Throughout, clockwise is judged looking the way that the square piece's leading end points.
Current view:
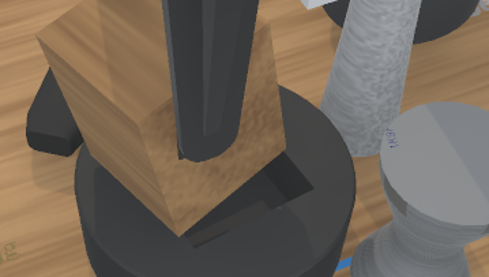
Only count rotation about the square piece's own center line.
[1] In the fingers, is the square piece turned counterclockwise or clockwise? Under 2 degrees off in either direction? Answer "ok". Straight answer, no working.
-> Counterclockwise
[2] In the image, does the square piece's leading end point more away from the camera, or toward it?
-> Away
